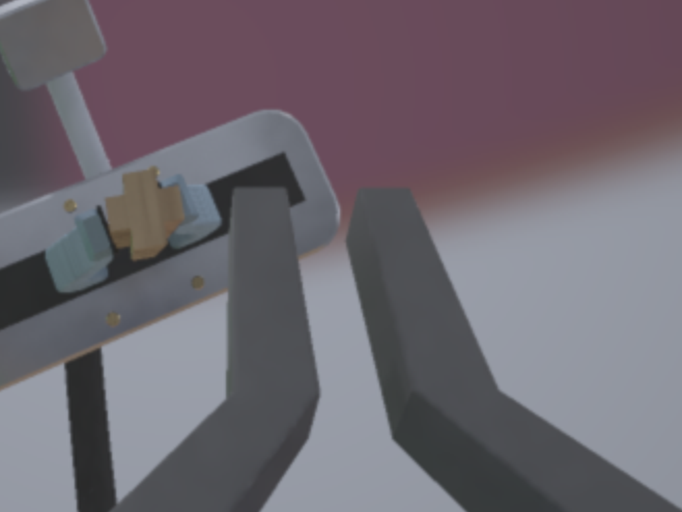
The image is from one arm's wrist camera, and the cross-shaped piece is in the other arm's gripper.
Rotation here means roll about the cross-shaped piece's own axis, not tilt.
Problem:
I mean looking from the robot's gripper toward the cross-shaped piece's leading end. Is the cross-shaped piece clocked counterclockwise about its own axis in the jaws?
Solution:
Yes
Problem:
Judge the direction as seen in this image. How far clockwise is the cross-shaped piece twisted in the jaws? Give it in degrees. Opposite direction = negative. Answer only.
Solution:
+13
